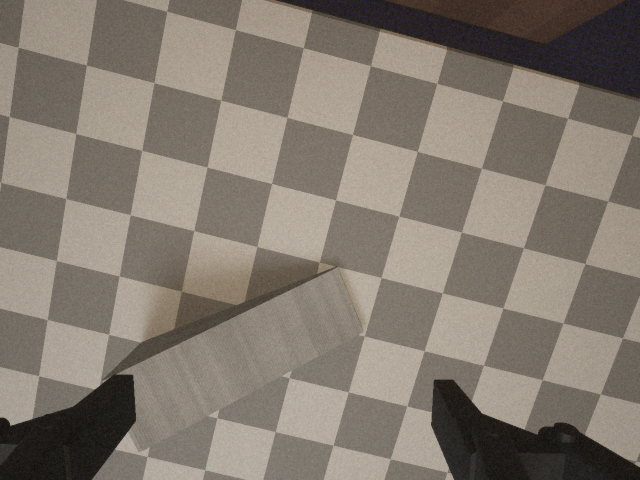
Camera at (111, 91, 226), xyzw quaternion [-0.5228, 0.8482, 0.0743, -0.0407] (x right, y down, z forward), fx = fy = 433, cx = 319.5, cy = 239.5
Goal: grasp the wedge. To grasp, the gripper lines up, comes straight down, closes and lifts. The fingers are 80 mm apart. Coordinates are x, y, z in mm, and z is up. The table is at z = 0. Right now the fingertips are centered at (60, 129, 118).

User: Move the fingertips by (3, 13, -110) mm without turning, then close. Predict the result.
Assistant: It slips out of the fingers as they lift.
